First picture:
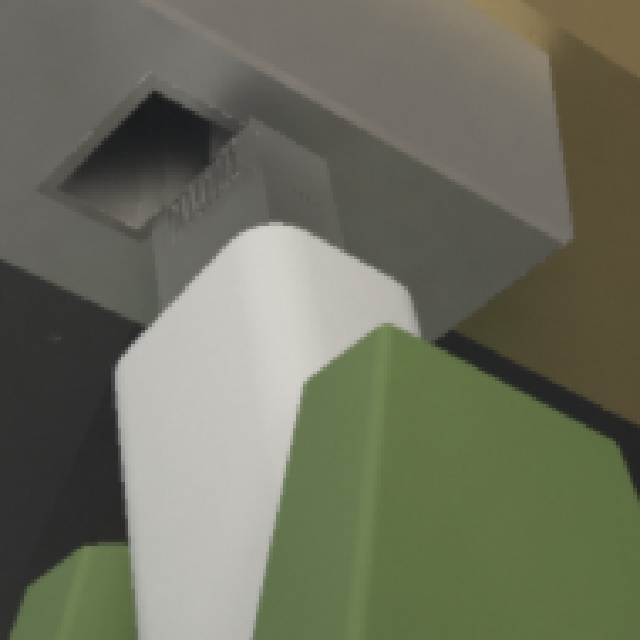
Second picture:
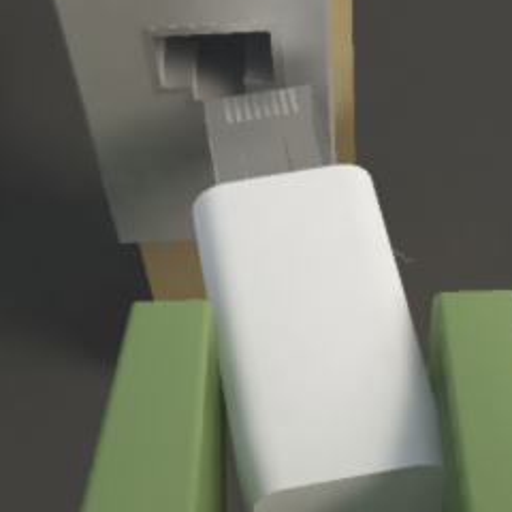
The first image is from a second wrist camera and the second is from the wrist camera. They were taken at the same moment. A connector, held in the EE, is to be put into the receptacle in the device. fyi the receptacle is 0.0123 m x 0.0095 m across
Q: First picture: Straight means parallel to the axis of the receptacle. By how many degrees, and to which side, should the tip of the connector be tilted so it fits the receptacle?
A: 6° to the right
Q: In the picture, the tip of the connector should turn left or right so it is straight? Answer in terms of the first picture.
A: right
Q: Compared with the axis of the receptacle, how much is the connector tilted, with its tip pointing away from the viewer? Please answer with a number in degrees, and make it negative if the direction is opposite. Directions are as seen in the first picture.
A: 8
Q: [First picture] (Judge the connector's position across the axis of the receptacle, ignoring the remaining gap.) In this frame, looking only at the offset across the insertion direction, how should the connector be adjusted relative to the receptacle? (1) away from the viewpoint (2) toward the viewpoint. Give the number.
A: 1
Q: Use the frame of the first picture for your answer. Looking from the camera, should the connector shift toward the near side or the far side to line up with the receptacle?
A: Far side
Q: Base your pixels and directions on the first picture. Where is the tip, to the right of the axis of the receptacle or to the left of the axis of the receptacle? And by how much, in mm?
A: 7 mm right
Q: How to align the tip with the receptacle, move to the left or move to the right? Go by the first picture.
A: left
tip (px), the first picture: (236, 191)
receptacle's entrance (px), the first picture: (145, 162)
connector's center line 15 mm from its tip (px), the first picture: (261, 338)
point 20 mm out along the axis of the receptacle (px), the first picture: (139, 384)
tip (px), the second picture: (259, 113)
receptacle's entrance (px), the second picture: (214, 59)
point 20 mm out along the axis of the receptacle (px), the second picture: (209, 203)
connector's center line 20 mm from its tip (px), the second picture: (291, 256)
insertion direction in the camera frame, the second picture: [-0.01, -0.83, 0.56]
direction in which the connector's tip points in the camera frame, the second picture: [-0.18, -0.81, 0.56]
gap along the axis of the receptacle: 3 mm
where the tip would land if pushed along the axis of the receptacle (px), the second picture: (259, 90)
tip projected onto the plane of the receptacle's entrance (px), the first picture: (236, 157)
